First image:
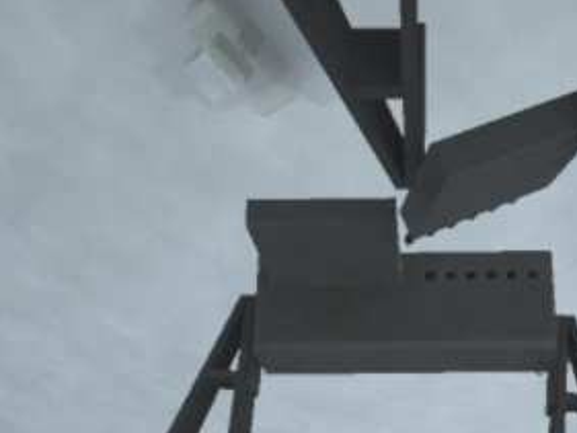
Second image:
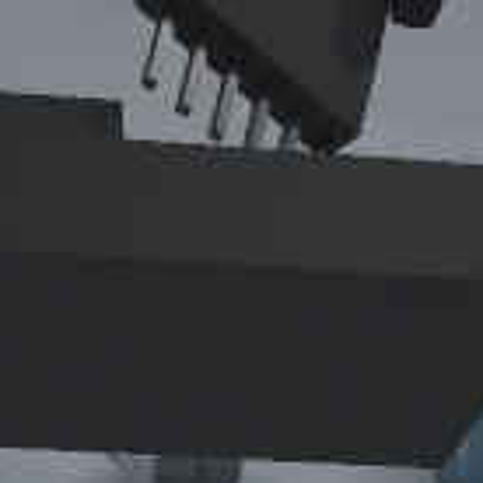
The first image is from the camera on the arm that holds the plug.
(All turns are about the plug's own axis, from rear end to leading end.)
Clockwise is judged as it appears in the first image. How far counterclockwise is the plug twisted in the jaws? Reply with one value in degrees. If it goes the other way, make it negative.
26
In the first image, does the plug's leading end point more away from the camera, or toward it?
Away
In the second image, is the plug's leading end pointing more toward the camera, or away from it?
Toward
